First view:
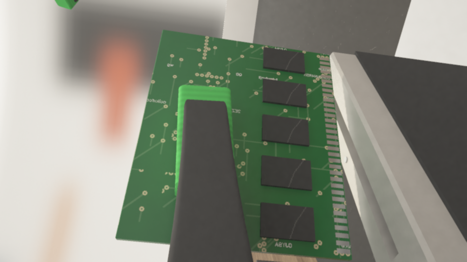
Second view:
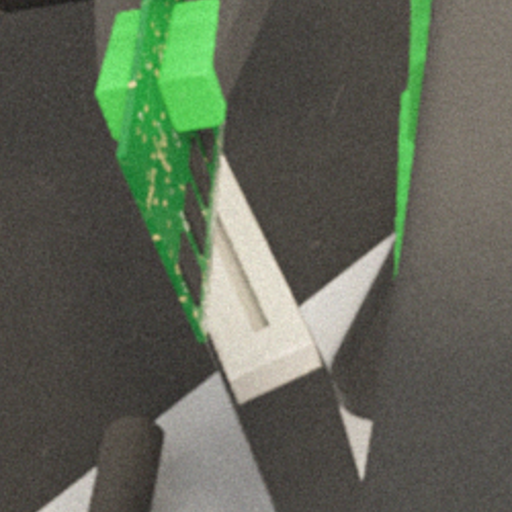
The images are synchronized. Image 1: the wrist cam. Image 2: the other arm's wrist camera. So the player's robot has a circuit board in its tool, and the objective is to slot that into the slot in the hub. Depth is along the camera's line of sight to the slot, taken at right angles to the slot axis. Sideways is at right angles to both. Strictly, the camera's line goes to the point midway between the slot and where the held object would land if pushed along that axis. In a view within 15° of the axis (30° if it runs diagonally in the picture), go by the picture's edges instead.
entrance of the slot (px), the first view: (351, 148)
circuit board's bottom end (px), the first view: (338, 141)
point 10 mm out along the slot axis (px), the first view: (319, 145)
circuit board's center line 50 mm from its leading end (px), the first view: (176, 121)
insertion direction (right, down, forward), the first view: [0.99, 0.11, 0.09]
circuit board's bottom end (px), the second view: (213, 219)
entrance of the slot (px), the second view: (213, 221)
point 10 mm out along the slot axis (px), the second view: (203, 194)
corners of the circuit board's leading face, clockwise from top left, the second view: (218, 120), (224, 119), (207, 337), (199, 338)
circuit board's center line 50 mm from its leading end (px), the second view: (153, 66)
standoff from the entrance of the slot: 4 mm
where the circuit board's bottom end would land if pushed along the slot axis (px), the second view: (216, 229)
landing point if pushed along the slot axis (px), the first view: (349, 142)
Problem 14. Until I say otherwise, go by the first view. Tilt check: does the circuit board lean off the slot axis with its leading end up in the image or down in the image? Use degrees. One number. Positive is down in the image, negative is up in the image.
1
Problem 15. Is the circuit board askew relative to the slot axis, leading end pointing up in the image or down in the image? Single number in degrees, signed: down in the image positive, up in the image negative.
1
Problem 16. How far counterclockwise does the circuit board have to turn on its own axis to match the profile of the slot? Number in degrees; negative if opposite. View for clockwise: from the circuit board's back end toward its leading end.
21
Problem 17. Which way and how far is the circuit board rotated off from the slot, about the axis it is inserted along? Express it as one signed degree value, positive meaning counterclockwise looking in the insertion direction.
-21°
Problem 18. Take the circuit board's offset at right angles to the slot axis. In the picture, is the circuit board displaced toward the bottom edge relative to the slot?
No
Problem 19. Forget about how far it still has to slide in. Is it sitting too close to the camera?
No
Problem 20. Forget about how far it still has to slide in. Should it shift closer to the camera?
Yes
